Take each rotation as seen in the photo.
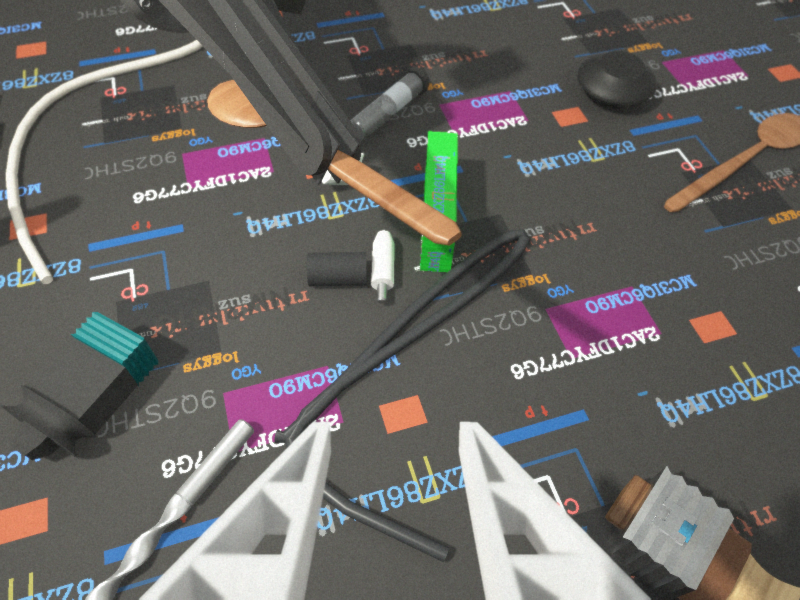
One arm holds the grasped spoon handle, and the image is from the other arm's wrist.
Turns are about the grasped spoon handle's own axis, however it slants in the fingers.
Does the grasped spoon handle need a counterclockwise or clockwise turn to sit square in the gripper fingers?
clockwise

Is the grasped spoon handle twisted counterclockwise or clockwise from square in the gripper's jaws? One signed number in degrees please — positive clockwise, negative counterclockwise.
-27.8
